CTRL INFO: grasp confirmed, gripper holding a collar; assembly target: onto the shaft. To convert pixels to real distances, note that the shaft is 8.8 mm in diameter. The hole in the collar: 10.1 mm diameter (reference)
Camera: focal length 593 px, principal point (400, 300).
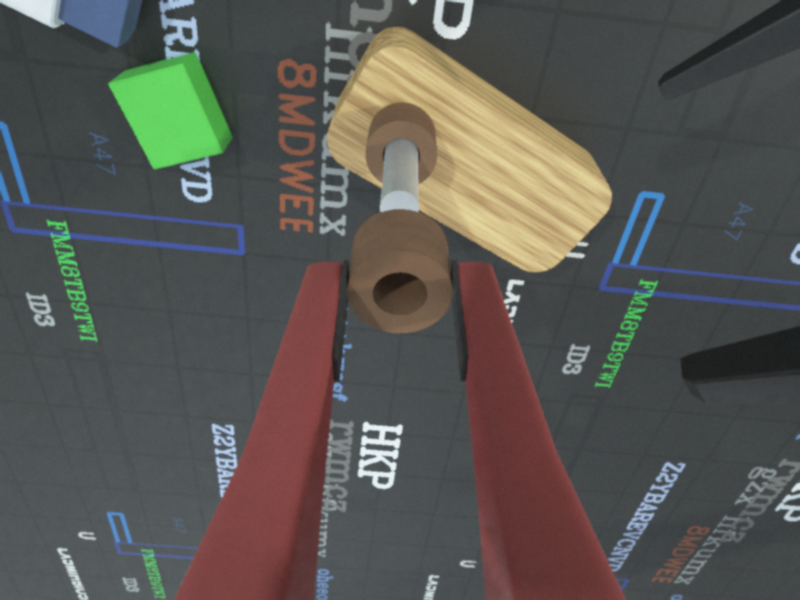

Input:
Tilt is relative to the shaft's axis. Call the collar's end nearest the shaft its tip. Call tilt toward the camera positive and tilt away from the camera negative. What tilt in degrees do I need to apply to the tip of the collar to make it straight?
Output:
-2°
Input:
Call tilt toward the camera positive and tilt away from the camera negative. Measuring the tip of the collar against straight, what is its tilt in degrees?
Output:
+2°
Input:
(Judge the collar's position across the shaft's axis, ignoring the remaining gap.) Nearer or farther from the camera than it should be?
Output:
nearer
